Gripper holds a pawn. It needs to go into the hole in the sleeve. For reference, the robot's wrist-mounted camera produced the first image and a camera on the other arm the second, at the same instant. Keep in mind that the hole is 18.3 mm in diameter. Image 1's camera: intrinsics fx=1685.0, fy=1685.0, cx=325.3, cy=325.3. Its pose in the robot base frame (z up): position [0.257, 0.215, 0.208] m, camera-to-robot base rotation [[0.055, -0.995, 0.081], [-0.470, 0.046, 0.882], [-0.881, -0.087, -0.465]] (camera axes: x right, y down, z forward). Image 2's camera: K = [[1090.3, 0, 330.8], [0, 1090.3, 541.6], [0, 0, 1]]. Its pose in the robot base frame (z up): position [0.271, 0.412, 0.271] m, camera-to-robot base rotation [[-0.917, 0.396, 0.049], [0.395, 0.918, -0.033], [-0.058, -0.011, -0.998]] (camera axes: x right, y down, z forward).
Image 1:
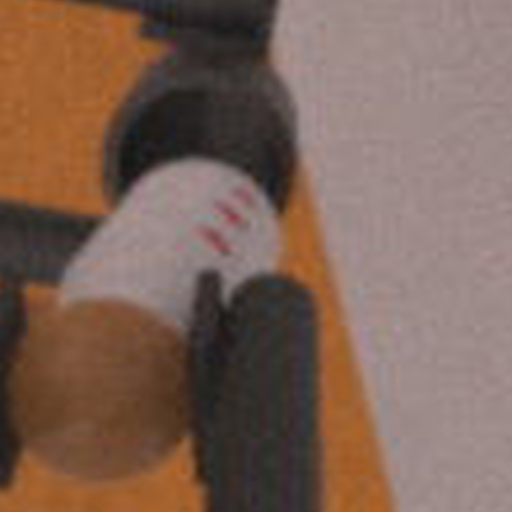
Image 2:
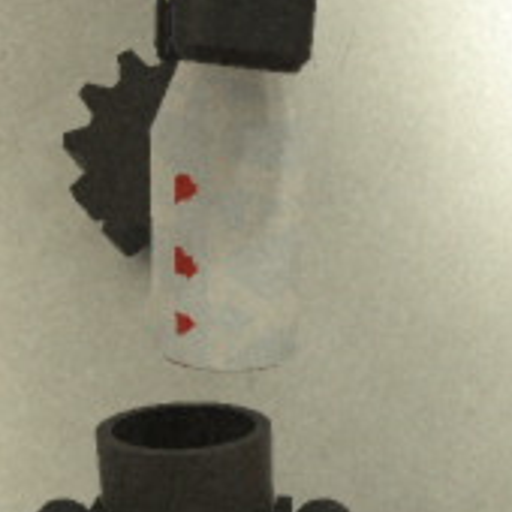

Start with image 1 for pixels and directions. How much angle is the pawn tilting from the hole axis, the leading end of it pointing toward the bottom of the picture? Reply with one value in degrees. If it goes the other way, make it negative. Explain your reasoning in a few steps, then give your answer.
Leading end at (199, 239)
50 mm back along its center line: (80, 426)
If it were straight, that would be at (159, 400)
The difference has a component of 27.4 px toward the bottom of the picture
At about 11.81 px/mm, that's 27.4 / 11.81 = 2.3 mm
Its tail end leans asin(2.3 / 50) = 3° that way, so its leading end points toward the top of the picture
So: -3
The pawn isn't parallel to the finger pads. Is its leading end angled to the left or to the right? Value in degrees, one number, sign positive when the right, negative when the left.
7
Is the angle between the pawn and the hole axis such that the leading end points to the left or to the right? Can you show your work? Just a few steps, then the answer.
Leading end at (199, 239)
50 mm back along its center line: (80, 426)
If it were straight, that would be at (159, 400)
The difference has a component of 80.2 px to the left
At about 12.6 px/mm, that's 80.2 / 12.6 = 6.4 mm
Its tail end leans asin(6.4 / 50) = 7° that way, so its leading end points to the right
So: right
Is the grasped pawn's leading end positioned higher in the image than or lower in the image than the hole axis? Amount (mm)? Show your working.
Leading end at (199, 239), hole at (198, 168)
Gap along the axis ≈ 9.7 mm
Pushed straight in, it lands at (205, 217)
Its miss has a component of 49.8 px toward the bottom of the picture
Scale that way ≈ 8.7 px/mm
Offset = 49.8 / 8.7 = 5.7 mm
So: 5.7 mm lower
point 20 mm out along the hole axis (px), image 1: (185, 210)
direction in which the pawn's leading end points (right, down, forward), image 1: [0.12, -0.34, 0.93]
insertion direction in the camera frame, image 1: [-0.01, -0.30, 0.95]
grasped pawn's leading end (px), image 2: (225, 347)
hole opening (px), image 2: (184, 426)
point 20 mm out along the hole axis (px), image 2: (174, 265)
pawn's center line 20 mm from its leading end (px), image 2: (228, 182)
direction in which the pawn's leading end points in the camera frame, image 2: [-0.06, 0.86, 0.50]
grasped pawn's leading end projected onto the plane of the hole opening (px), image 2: (228, 422)
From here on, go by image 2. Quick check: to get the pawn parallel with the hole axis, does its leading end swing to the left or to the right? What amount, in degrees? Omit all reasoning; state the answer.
3° right
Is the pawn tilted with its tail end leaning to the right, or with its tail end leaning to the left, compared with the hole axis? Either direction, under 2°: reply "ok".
right
